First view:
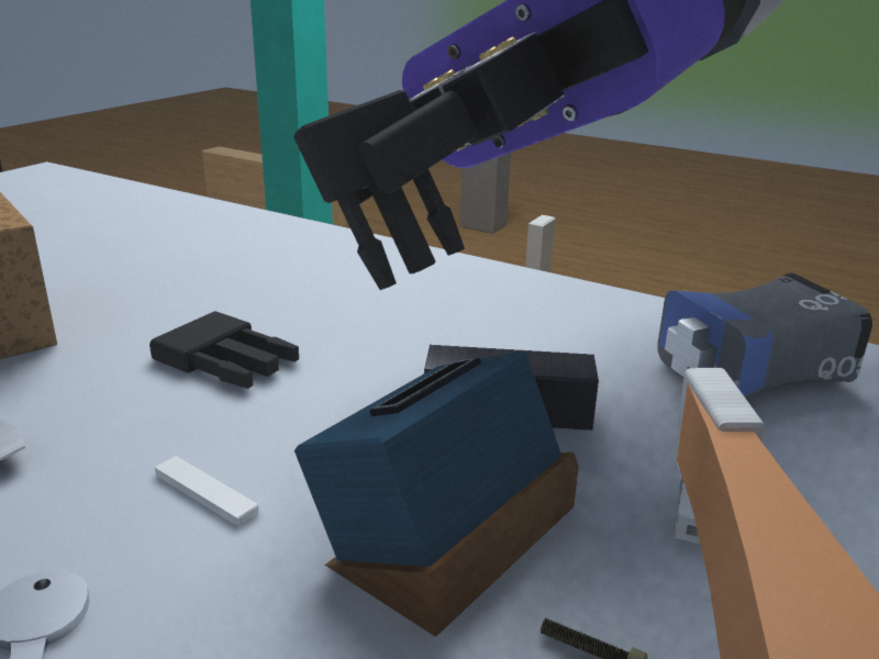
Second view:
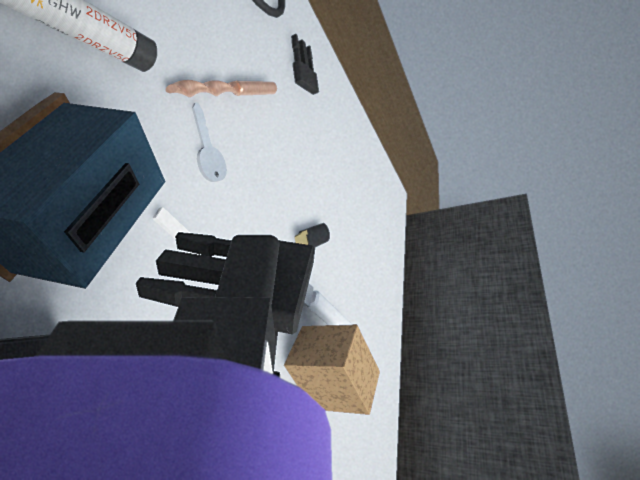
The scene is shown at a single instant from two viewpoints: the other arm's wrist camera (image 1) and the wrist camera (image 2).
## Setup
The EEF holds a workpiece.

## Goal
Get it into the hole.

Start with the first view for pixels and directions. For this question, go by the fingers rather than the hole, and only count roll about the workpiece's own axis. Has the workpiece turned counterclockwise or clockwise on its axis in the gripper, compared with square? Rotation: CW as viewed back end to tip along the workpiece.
clockwise

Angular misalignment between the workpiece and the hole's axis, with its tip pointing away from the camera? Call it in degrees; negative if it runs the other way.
+0.2

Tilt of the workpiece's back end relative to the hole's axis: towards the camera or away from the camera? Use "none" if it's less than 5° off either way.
none

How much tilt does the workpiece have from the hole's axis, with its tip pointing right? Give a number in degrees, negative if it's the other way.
+5.2

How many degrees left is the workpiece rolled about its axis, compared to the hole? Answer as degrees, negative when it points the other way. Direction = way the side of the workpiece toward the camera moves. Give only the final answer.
+16.2

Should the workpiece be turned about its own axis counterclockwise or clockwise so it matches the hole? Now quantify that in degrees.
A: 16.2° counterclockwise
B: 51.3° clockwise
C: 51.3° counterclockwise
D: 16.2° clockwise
A

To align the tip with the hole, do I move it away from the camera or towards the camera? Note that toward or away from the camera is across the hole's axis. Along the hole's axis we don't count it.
towards

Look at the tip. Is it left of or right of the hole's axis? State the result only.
right

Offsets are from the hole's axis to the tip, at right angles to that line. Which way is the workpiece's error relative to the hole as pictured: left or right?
Right

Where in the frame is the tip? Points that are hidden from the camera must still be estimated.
[423, 269]

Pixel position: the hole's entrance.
[426, 382]

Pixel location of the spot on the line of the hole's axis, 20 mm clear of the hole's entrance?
[401, 313]

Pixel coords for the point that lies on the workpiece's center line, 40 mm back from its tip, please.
[362, 138]

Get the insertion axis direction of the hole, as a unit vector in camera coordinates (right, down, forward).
[0.34, 0.93, 0.13]

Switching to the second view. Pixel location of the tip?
[160, 261]

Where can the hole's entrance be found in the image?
[108, 205]

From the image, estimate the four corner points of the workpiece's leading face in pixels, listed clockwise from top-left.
[178, 231], [181, 245], [139, 298], [135, 282]

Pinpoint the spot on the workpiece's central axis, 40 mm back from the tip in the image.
[281, 281]

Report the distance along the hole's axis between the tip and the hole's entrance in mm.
28.4 mm

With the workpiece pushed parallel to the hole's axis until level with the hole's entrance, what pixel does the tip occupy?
[83, 247]

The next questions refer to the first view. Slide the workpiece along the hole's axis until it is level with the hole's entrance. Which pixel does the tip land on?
[456, 361]

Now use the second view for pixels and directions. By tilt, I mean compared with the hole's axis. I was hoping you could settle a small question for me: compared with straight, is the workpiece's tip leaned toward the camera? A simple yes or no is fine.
Yes

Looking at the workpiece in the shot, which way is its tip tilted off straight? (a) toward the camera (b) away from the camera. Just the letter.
a
